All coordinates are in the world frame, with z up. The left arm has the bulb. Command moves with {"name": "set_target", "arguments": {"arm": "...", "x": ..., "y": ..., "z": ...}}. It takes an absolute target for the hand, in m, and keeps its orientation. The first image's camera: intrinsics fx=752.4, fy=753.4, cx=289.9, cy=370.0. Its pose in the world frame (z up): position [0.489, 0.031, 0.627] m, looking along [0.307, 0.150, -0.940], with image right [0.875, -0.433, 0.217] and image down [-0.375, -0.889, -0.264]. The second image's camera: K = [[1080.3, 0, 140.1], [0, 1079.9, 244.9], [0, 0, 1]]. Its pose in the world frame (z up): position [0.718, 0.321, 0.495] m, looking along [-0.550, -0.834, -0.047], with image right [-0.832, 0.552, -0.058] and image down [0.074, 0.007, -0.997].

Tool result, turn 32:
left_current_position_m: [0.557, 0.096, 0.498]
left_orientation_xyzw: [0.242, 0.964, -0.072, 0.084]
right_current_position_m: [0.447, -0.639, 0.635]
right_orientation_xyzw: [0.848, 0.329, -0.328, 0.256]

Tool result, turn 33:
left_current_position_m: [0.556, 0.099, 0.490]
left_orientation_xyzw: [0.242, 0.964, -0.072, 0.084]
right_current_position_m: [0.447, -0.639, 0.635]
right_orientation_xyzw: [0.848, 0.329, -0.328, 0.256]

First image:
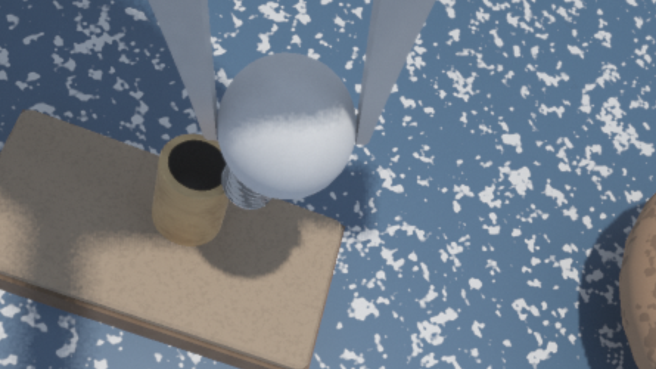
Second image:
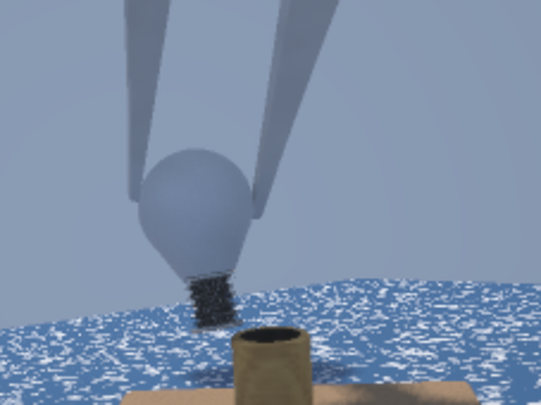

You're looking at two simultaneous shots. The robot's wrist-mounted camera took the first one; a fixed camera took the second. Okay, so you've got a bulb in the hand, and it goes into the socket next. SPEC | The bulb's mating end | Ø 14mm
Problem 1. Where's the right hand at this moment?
[0.447, -0.639, 0.635]
